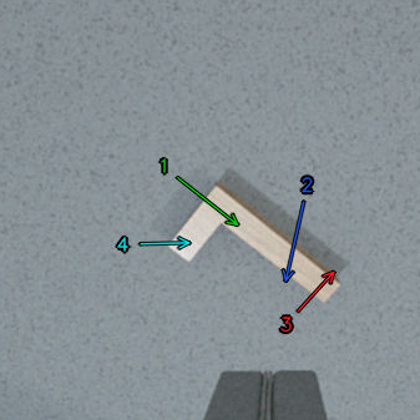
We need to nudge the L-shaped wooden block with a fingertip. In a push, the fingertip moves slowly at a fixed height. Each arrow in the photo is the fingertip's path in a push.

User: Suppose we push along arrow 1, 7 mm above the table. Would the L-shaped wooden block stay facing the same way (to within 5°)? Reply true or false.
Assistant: true

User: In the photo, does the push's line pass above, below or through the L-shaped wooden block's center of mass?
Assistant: Through it

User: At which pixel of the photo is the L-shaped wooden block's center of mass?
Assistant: (253, 239)

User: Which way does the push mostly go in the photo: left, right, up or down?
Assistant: right

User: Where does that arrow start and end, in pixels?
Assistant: From (177, 177) to (237, 224)
